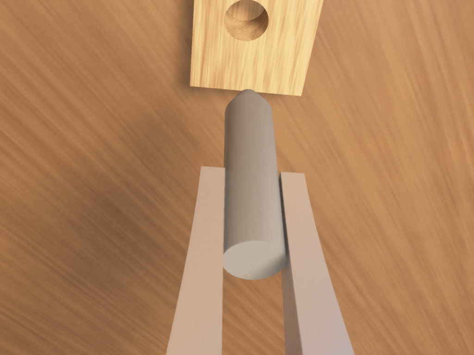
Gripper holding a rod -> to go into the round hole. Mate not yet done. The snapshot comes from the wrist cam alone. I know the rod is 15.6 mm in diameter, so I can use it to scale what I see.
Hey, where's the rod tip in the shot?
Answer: (247, 97)
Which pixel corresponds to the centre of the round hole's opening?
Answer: (246, 21)
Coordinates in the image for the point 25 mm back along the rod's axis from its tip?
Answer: (249, 144)
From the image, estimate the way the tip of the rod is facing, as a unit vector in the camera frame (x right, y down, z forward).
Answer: [-0.01, -0.69, 0.72]
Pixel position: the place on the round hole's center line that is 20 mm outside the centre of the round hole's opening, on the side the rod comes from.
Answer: (247, 45)
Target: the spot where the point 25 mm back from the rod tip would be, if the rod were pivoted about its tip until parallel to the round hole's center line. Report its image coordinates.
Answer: (249, 144)
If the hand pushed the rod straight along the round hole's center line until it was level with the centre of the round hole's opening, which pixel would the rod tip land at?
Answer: (245, 25)
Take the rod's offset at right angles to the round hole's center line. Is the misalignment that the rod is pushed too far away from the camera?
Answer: Yes
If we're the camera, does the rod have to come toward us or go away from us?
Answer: toward us
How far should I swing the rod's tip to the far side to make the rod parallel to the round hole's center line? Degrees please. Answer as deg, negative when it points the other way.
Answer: 0
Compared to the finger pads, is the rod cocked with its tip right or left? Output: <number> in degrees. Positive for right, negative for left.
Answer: 0
